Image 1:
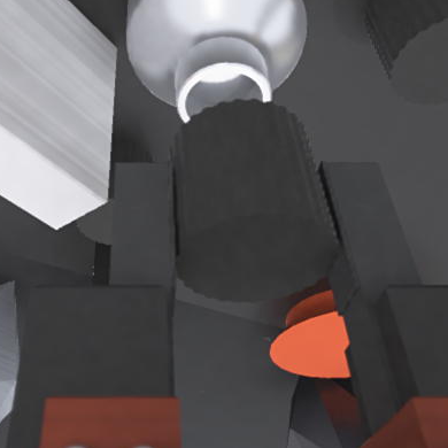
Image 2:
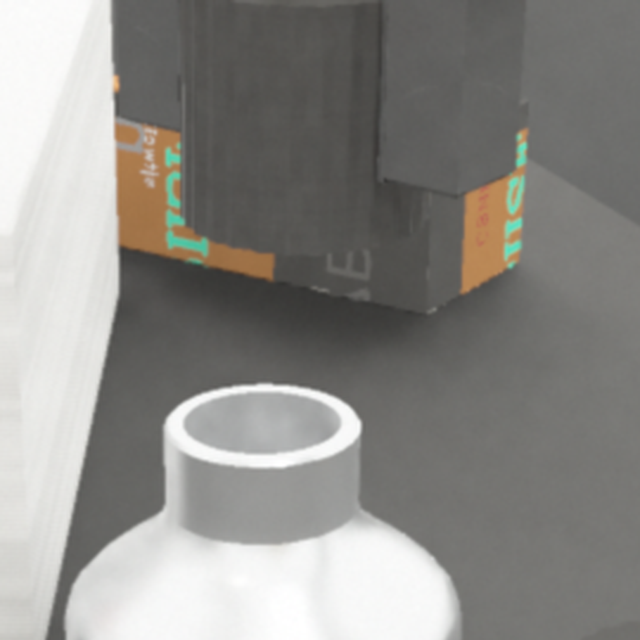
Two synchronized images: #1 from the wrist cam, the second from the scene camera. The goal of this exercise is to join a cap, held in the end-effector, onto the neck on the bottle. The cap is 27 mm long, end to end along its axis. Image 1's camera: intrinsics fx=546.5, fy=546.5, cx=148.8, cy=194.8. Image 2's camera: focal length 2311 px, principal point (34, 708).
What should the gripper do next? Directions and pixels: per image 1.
Shift the cap 0.0015 m left and 0.0072 m away from the camera. Then guide it straight on.
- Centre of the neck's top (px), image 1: (223, 103)
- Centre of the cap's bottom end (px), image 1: (237, 151)
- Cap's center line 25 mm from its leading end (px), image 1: (253, 250)
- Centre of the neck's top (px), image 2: (262, 422)
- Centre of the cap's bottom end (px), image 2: (303, 213)
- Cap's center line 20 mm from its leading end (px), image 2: (308, 42)
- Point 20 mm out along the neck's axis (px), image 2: (262, 263)
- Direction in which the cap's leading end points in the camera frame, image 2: [0.03, 0.86, 0.51]
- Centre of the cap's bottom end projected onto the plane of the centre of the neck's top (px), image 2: (301, 403)
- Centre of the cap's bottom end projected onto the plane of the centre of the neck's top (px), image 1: (227, 79)
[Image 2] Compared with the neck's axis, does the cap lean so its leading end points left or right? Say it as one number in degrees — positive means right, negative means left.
-1
